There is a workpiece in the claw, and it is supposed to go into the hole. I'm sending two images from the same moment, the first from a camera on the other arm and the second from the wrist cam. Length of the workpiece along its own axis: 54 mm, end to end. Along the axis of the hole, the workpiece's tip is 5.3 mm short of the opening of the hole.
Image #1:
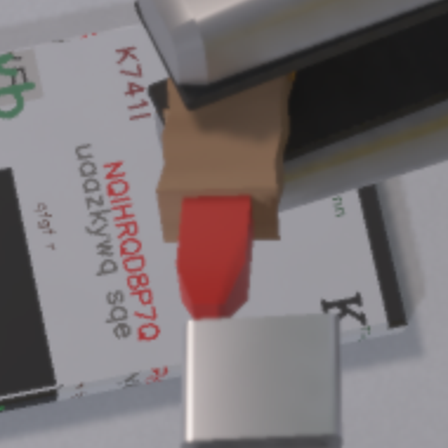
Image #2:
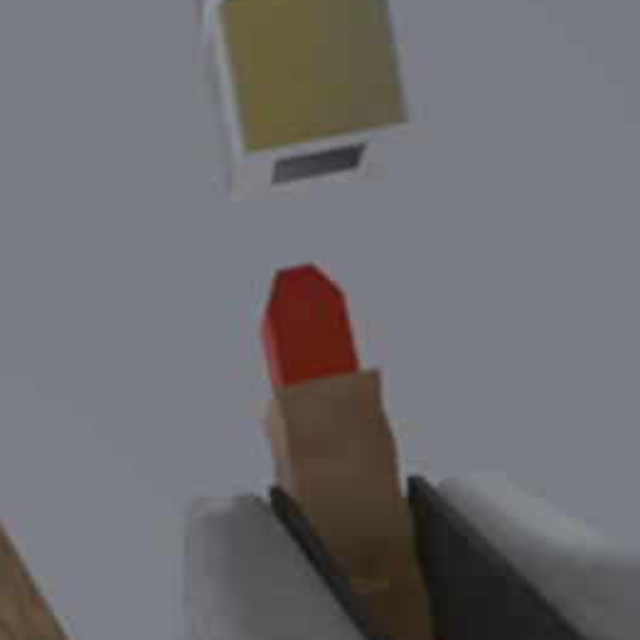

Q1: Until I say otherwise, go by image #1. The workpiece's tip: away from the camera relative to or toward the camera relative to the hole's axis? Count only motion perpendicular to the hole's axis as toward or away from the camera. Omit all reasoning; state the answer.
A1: away
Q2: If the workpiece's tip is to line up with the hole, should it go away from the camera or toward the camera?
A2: toward
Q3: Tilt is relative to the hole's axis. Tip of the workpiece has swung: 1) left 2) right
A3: 1
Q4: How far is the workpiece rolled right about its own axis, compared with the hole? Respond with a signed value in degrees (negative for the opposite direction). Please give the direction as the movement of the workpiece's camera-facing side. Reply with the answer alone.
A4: -2
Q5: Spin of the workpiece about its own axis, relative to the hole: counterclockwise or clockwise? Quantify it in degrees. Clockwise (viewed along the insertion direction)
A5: 2° clockwise
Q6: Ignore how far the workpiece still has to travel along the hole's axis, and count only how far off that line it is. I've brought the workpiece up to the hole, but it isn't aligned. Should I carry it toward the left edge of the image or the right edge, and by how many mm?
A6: The right edge, 3.4 mm
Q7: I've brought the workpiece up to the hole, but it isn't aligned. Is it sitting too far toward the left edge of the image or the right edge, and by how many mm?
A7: The left edge, 3.4 mm
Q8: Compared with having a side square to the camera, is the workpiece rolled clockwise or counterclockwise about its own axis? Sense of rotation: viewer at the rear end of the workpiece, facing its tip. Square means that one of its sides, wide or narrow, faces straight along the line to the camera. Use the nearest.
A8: clockwise
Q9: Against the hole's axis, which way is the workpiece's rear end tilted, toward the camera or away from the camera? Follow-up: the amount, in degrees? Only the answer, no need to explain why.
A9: 2° toward
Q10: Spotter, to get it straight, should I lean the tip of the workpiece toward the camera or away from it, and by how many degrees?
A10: Toward the camera, 2°
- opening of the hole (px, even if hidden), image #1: [260, 359]
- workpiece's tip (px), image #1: [209, 312]
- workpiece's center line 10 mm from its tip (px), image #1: [221, 189]
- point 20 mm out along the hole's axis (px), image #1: [259, 113]
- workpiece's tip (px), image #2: [292, 272]
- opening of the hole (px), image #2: [317, 164]
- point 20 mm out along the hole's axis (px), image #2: [376, 497]
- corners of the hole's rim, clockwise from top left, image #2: [275, 159], [367, 141], [357, 168], [269, 185]
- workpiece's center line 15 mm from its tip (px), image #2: [343, 511]
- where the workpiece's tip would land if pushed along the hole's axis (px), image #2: [277, 187]
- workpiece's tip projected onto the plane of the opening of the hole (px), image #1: [209, 378]
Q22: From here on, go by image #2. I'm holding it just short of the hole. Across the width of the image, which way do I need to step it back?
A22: To the right.
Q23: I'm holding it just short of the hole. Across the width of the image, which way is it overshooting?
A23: To the left.
